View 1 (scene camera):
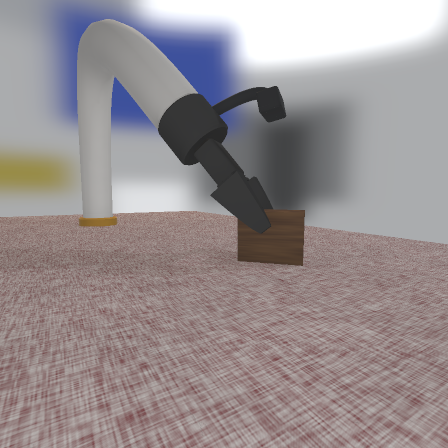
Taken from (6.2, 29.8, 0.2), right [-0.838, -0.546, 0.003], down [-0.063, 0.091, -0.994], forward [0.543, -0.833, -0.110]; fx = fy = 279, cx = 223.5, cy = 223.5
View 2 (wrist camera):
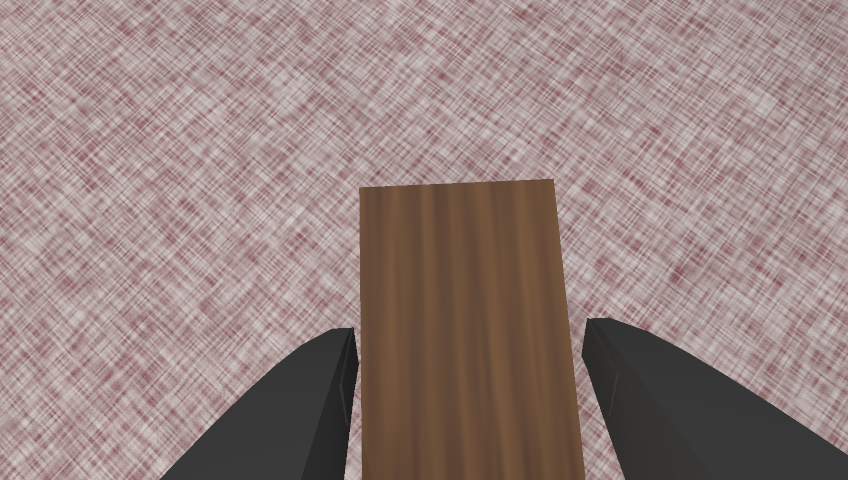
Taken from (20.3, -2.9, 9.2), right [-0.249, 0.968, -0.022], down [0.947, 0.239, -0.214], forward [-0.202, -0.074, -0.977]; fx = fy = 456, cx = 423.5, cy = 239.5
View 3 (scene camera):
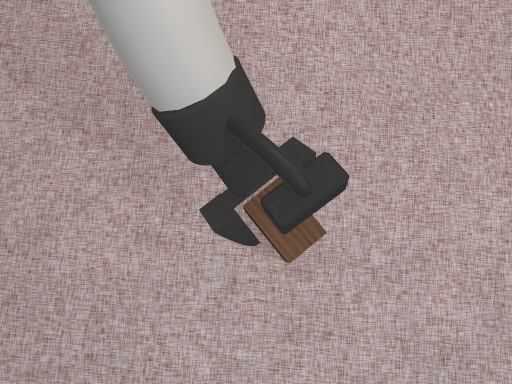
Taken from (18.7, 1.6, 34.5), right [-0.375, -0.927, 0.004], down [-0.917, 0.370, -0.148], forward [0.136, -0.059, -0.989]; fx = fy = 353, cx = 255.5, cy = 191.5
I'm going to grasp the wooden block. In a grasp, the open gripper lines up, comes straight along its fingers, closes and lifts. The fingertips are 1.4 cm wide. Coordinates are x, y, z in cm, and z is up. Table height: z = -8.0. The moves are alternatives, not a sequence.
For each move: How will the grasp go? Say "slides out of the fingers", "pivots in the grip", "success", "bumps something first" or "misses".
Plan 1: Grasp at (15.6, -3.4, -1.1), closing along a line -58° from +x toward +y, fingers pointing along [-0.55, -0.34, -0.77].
misses
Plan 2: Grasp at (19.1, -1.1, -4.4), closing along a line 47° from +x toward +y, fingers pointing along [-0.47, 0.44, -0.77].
bumps something first
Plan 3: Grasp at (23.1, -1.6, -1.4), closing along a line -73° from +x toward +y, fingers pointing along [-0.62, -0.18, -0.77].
misses
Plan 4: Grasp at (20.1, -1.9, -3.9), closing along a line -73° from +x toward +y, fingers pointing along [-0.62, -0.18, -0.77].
success
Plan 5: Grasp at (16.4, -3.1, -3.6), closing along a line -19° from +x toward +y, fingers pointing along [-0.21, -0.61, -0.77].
bumps something first
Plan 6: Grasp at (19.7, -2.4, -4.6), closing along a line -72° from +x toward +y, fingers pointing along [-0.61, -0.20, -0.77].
success
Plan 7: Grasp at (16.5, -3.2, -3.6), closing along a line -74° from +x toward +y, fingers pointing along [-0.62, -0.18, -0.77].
success
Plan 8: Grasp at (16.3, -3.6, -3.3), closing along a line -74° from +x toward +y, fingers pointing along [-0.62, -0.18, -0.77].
success
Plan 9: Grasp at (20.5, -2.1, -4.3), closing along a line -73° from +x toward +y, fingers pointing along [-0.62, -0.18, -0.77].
success
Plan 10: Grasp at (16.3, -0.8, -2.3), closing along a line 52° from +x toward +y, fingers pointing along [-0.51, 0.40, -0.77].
slides out of the fingers
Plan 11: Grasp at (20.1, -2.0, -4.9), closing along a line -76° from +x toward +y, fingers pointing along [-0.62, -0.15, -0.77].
success
